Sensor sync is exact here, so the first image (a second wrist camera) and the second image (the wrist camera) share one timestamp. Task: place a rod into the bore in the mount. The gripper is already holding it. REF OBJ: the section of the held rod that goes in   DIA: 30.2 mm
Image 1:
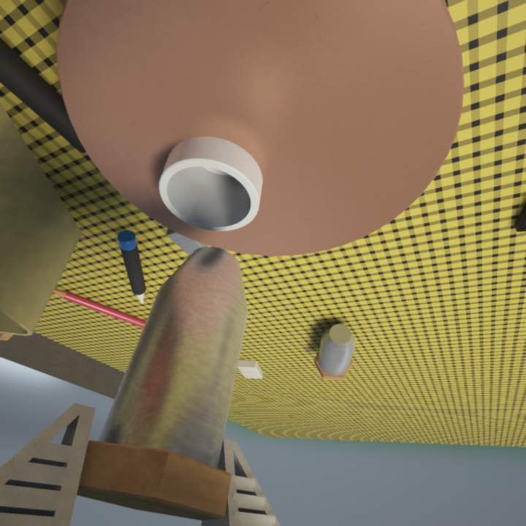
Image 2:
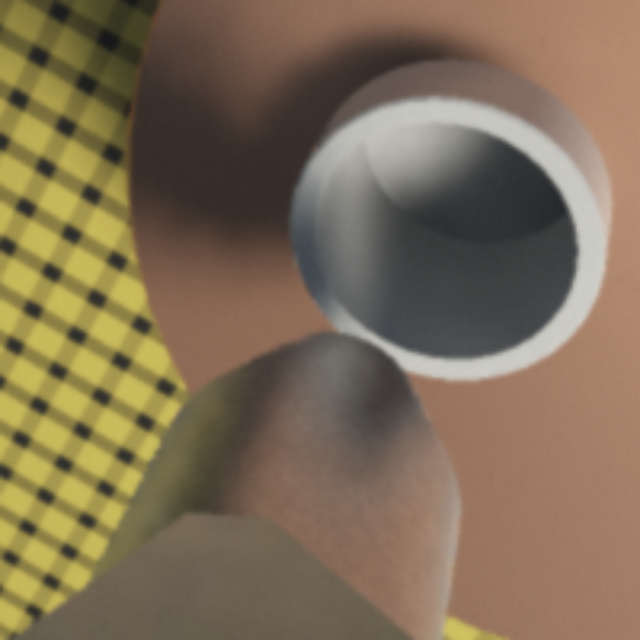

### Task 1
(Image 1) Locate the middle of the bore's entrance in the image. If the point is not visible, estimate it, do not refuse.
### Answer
(209, 199)

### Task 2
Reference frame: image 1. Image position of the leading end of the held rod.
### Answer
(215, 263)

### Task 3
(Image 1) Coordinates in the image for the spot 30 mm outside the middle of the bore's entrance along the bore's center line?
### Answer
(190, 269)

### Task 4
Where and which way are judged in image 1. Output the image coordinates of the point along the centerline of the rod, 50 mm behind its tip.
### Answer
(174, 402)

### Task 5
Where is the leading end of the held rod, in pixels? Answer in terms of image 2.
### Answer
(334, 407)

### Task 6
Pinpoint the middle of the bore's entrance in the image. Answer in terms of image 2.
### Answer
(443, 244)

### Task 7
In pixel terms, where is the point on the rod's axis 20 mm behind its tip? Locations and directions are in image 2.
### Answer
(301, 509)

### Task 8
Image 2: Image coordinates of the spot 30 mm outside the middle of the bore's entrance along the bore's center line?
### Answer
(395, 388)

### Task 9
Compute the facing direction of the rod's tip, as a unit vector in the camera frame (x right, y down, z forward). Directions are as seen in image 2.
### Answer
[0.19, -0.32, 0.93]

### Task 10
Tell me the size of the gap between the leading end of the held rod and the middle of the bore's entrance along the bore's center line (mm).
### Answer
18.3 mm

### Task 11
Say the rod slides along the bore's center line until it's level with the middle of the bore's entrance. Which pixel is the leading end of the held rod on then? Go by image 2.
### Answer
(368, 322)

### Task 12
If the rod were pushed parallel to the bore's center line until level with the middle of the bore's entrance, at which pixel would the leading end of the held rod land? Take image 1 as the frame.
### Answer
(223, 225)

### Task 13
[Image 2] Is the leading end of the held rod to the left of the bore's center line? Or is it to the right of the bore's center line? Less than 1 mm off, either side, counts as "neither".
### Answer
Left

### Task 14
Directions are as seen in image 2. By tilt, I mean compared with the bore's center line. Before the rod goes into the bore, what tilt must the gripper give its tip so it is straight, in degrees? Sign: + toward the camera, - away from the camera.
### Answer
+6°

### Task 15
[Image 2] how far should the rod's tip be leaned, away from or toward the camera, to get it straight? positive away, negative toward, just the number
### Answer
-6°

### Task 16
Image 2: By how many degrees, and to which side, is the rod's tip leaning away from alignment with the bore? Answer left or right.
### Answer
2 degrees, left

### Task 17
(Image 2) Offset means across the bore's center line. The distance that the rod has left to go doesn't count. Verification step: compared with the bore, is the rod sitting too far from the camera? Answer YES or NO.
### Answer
YES

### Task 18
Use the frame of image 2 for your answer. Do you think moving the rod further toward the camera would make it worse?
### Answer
No

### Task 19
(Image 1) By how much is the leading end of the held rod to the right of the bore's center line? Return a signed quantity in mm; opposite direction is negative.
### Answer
+7.5
